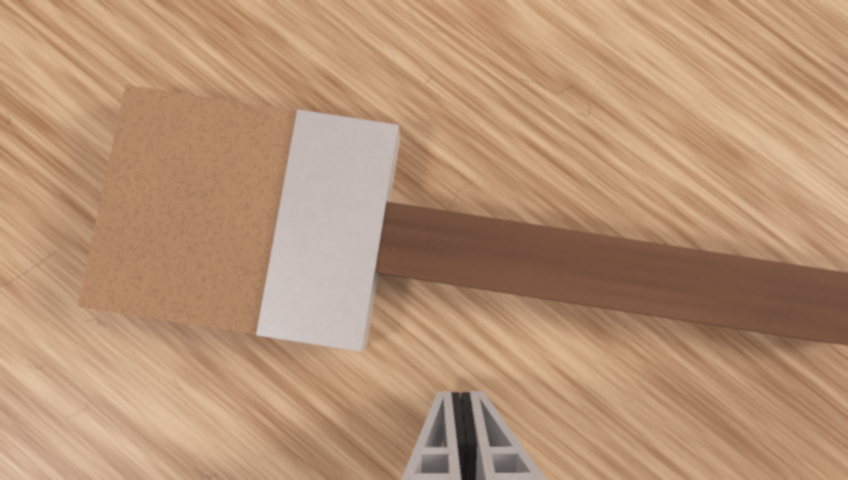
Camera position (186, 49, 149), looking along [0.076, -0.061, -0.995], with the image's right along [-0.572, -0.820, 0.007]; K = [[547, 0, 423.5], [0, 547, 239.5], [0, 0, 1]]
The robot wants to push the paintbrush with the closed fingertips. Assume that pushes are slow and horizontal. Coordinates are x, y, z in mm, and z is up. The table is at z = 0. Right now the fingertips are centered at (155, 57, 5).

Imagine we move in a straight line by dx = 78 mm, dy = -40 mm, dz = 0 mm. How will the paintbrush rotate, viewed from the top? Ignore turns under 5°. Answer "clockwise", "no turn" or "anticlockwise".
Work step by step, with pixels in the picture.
The push goes from (459, 411) to (414, 84).
In the picture, it goes mostly up.
The center of mass is at (391, 240).
The push's line passes right of the center of mass.
Pushing up, right of the center of mass, turns it counterclockwise.
Answer: anticlockwise
